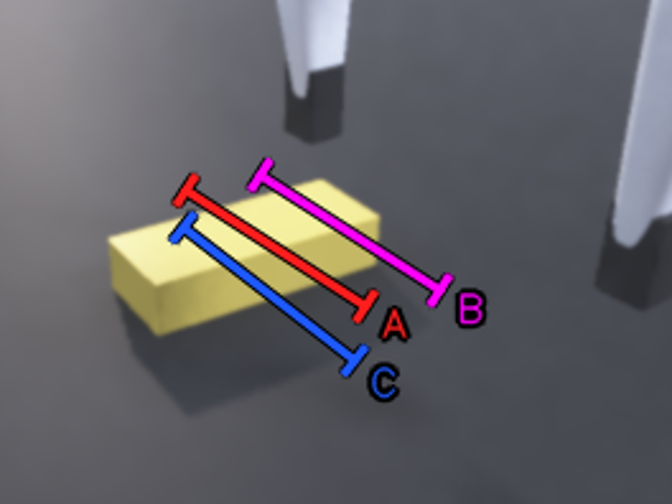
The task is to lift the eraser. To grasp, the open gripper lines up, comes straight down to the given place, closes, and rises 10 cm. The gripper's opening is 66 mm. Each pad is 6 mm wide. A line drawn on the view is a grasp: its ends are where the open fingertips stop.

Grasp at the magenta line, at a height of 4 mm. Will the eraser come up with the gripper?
Yes
